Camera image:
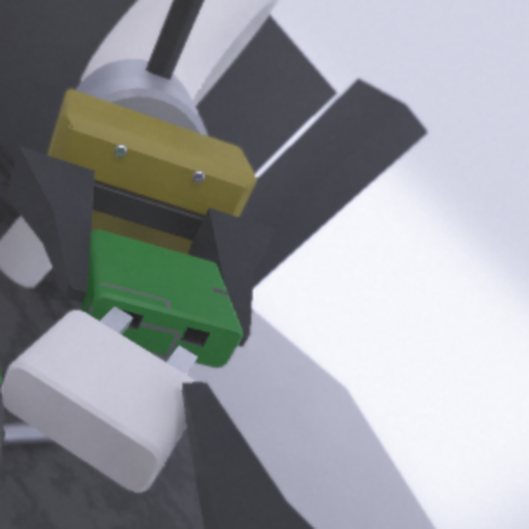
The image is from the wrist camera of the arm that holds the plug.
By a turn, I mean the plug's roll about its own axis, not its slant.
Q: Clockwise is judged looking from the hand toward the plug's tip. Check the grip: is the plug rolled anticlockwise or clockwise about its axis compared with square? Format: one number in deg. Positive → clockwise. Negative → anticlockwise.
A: 23.5
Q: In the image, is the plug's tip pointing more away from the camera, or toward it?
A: away
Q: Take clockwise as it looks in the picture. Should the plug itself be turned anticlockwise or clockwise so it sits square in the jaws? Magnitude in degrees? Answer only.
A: anticlockwise, 23.5 deg
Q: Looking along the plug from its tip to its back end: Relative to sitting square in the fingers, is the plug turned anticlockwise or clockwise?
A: anticlockwise
